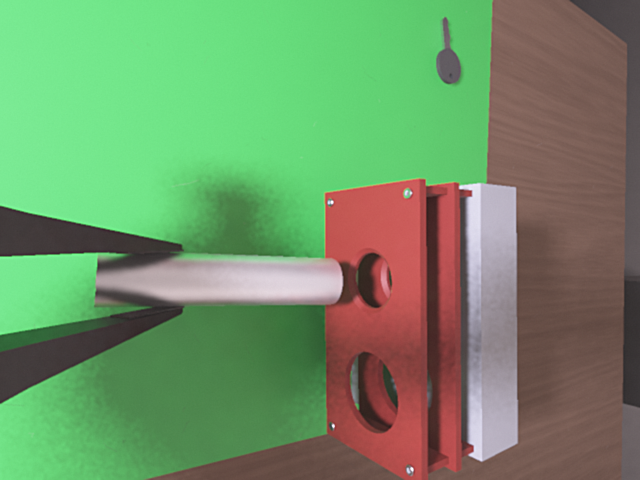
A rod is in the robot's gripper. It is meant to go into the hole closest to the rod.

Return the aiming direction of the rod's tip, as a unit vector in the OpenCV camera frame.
[0.89, 0.05, 0.46]

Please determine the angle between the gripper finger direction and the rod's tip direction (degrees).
38°

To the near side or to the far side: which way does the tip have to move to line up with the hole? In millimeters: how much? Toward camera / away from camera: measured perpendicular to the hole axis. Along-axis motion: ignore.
near side, 9 mm

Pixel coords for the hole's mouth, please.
(368, 280)

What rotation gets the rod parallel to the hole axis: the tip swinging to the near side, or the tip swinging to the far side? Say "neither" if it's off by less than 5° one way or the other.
far side

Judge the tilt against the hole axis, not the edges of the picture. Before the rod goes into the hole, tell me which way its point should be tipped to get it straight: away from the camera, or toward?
Away

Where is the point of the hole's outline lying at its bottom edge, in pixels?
(371, 309)

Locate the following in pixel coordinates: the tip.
(331, 281)

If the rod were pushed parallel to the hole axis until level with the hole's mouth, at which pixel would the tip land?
(355, 279)

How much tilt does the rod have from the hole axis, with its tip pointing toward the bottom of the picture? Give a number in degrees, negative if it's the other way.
5

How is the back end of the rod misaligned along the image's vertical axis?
Tilted up

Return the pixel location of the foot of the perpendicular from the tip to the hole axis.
(343, 282)
